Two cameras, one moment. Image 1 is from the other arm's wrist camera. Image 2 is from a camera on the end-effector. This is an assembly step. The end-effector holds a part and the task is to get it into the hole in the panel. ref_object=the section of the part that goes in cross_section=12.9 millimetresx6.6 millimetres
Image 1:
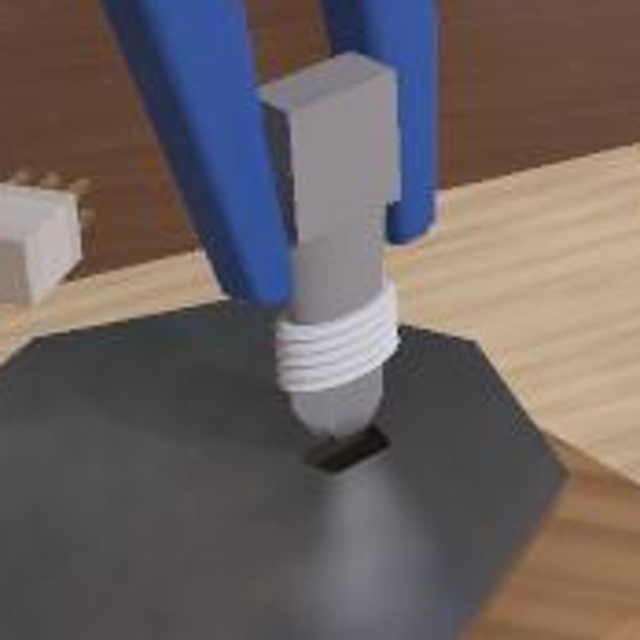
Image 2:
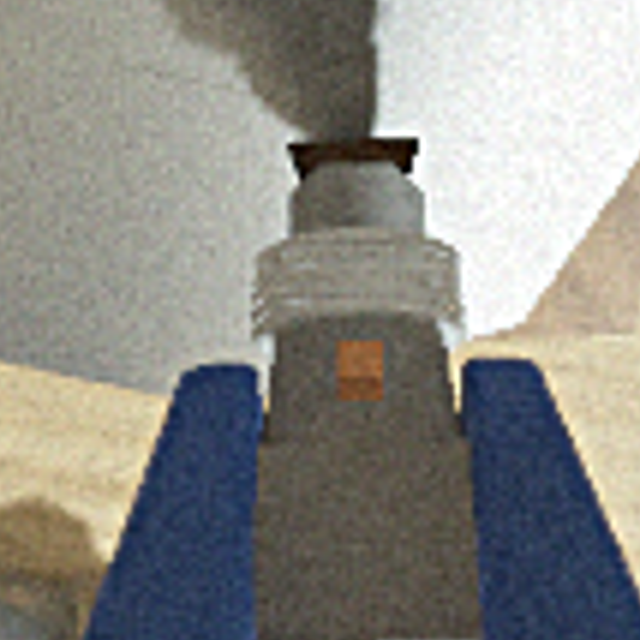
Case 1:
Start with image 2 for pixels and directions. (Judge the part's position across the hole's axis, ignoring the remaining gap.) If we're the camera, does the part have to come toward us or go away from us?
away from us
